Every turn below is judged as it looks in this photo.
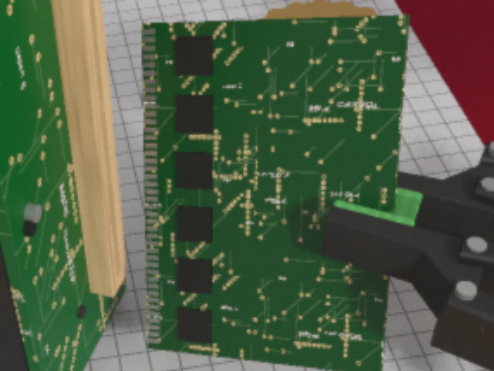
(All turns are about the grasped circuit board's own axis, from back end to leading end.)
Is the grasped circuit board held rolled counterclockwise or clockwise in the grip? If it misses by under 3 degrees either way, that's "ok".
clockwise
